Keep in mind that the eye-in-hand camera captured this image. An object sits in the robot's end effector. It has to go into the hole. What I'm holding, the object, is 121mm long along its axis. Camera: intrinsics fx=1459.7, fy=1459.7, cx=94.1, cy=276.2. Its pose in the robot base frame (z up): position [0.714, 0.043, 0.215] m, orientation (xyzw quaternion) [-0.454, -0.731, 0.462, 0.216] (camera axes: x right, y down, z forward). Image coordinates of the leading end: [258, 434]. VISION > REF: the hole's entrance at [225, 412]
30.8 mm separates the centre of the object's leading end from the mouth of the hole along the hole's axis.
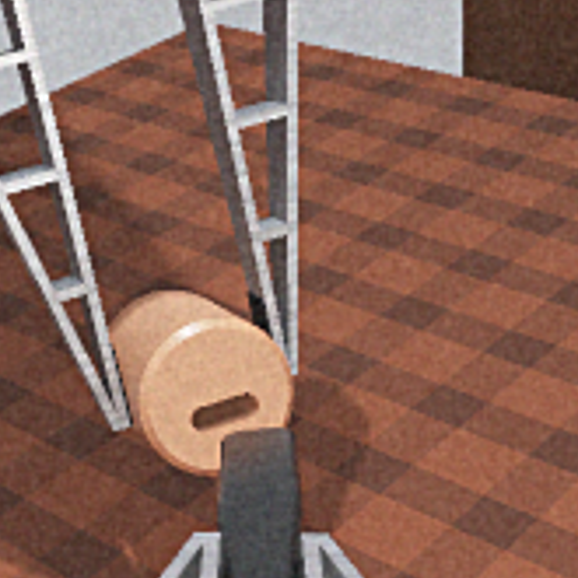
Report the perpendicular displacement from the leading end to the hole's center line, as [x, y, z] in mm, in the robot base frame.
[-1.1, 3.0, -4.0]

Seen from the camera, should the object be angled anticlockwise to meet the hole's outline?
Yes

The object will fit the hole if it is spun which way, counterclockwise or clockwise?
counterclockwise

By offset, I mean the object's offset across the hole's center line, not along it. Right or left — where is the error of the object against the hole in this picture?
Left

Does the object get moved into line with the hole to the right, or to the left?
right

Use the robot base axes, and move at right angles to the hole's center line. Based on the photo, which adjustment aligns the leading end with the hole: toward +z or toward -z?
-z

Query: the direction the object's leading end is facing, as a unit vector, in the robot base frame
[-0.86, -0.41, -0.30]

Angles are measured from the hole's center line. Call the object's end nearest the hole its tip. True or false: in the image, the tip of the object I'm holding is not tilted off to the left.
True

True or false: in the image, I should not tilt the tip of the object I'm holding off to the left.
False

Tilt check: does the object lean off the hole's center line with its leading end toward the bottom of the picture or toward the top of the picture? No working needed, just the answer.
up

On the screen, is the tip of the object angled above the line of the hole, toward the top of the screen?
Yes

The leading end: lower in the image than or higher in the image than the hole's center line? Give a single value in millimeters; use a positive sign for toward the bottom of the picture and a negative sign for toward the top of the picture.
-3.6

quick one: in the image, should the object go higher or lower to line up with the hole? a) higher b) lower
b

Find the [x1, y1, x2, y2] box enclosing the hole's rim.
[191, 393, 259, 432]

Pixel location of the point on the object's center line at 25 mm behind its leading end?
[259, 484]

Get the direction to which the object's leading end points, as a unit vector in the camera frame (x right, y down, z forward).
[0.10, -0.20, 0.97]

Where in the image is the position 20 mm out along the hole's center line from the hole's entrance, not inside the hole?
[258, 438]

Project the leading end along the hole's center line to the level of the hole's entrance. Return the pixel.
[207, 394]
